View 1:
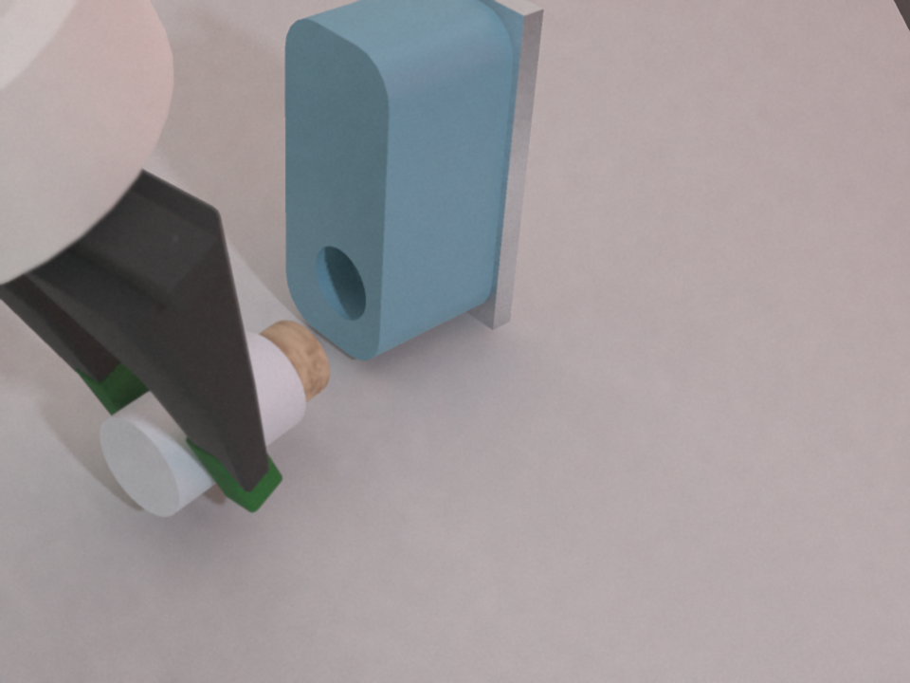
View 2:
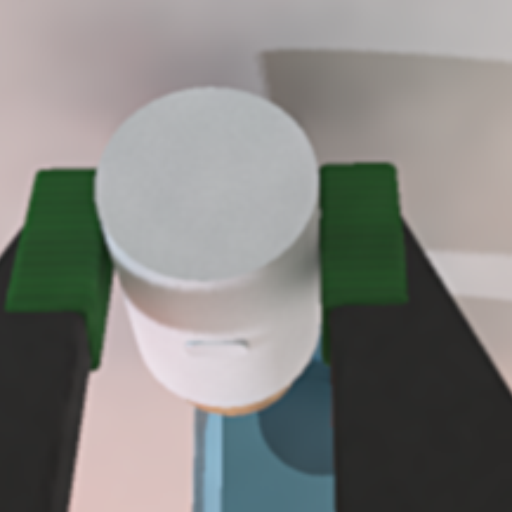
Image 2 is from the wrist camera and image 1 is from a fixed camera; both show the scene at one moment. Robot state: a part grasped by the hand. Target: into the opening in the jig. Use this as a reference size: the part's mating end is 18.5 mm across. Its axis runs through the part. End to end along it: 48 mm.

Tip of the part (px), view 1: (301, 355)
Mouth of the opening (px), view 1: (340, 283)
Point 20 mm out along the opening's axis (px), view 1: (272, 314)
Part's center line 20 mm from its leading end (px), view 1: (236, 399)
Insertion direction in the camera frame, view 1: [0.73, -0.37, 0.57]
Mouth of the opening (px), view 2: (320, 414)
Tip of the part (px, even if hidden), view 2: (233, 352)
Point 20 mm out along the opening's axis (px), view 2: (340, 370)
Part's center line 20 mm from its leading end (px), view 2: (223, 290)
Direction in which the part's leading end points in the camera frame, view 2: [0.00, 0.50, 0.87]
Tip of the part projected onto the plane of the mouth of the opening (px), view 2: (219, 406)
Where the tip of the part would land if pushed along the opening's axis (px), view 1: (381, 316)
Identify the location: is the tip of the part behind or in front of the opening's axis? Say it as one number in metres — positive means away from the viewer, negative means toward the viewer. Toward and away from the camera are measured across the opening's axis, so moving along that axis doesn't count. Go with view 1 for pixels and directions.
-0.0105
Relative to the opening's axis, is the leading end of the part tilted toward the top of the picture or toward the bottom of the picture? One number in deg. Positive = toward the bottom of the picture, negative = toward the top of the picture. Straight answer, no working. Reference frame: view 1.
-8
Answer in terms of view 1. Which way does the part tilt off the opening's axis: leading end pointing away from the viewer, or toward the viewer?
Away
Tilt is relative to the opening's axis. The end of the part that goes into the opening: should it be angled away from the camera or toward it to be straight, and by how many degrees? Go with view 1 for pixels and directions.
Toward the camera, 5°
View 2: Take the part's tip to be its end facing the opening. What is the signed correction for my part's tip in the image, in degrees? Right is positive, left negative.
-9°
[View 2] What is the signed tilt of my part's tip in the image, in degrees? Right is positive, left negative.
9°
